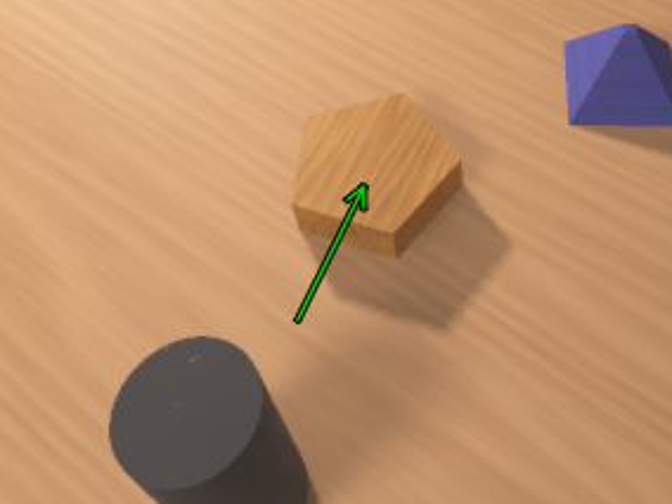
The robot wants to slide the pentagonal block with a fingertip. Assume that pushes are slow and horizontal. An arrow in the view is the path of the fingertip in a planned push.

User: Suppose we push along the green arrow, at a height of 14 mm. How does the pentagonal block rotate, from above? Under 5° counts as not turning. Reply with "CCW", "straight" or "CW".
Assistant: straight

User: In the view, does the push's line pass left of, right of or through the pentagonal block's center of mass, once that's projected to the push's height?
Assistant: Through it

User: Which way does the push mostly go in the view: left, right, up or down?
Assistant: up
